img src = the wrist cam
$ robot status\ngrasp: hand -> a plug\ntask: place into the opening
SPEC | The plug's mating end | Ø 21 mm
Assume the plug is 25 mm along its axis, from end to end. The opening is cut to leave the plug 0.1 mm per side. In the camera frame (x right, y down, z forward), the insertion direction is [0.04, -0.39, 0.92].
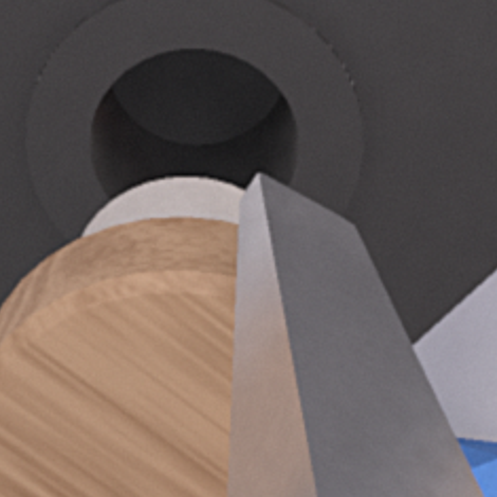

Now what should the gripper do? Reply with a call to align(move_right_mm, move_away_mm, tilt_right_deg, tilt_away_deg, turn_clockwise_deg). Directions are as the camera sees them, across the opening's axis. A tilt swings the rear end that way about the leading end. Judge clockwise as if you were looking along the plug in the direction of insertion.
align(0.0, 0.0, 0, 0, 0)
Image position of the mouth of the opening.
(193, 146)
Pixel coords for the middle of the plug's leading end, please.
(187, 282)
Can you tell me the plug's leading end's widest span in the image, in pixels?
232
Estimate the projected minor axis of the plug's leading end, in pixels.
201
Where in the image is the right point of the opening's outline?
(298, 151)
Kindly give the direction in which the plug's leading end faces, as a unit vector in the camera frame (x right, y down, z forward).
[0.04, -0.39, 0.92]
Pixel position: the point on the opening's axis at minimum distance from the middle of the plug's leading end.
(188, 281)
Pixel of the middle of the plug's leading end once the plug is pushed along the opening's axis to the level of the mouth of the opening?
(193, 146)
